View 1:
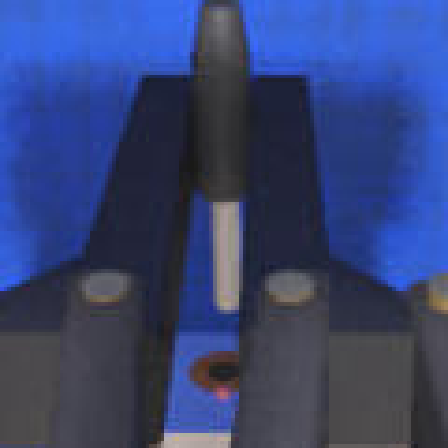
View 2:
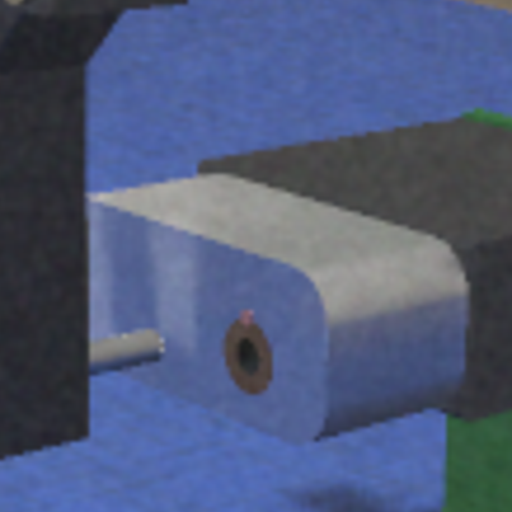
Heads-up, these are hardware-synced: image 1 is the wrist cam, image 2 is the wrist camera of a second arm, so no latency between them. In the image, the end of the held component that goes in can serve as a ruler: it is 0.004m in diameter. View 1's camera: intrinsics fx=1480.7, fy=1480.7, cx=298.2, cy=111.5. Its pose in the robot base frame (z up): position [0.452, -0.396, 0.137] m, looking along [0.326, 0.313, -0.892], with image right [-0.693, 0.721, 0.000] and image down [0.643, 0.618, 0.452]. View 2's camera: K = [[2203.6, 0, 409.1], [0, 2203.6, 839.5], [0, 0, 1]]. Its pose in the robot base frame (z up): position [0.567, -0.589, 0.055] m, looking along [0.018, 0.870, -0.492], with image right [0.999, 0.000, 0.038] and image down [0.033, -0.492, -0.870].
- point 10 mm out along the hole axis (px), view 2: (186, 371)
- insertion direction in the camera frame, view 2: [0.72, -0.32, 0.62]
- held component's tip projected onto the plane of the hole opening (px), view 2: (242, 325)
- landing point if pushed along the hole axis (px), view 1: (230, 388)
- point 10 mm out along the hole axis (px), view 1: (221, 312)
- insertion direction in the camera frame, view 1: [0.00, 0.89, 0.45]

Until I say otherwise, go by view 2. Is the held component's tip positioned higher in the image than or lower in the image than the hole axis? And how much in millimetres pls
higher, 4 mm
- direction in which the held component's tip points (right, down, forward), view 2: [0.72, -0.31, 0.62]
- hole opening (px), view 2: (248, 356)
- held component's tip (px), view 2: (156, 344)
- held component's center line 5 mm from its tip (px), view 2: (123, 351)
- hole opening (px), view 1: (223, 371)
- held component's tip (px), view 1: (227, 305)

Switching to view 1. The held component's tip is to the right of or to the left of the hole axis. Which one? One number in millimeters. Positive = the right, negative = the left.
1

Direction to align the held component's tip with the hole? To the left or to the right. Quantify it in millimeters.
left, 1 mm
